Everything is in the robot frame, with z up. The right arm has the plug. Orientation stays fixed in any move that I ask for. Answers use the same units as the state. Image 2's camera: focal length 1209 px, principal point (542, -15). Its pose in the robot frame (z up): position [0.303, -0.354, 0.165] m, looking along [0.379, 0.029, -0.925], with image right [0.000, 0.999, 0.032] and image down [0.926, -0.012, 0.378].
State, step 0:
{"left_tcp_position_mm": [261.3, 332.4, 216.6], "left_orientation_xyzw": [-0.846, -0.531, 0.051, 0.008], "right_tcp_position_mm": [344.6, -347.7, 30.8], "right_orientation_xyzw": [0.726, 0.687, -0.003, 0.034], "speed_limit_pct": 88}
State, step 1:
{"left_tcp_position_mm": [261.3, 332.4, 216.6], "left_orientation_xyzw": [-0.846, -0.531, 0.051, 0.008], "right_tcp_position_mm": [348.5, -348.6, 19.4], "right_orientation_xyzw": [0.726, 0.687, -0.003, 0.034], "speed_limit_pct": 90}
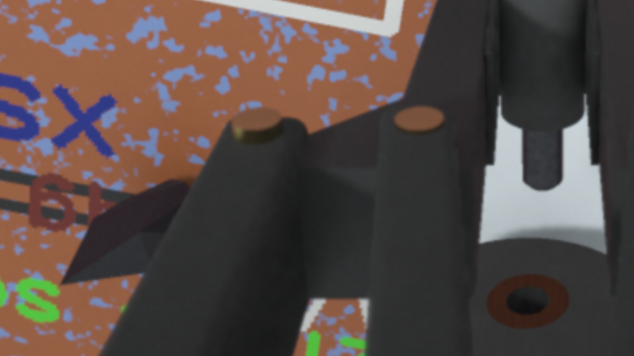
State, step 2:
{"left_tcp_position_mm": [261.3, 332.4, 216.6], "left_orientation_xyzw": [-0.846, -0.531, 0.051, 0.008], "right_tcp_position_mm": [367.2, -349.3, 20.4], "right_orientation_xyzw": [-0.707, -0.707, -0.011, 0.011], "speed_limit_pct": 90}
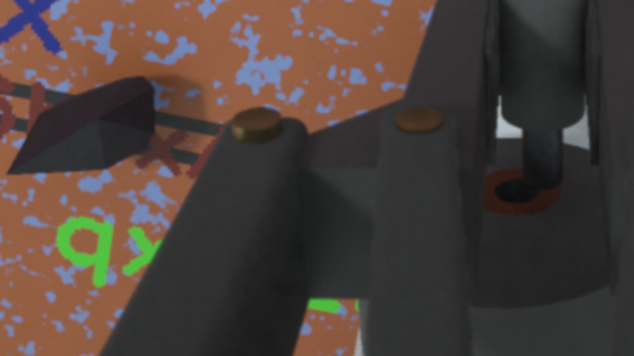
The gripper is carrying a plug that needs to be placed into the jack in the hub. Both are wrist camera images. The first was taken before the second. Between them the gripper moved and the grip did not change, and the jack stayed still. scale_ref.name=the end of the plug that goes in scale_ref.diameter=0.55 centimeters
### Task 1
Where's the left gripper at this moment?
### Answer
[261.3, 332.4, 216.6]
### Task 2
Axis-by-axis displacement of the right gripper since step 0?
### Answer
[22.6, -1.6, -10.4]
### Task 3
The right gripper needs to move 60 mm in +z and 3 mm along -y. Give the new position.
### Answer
[367.2, -352.3, 80.4]
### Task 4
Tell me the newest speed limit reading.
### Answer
90%
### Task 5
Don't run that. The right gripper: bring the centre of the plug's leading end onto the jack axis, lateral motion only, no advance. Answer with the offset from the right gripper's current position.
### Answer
[0.0, -3.4, -2.0]
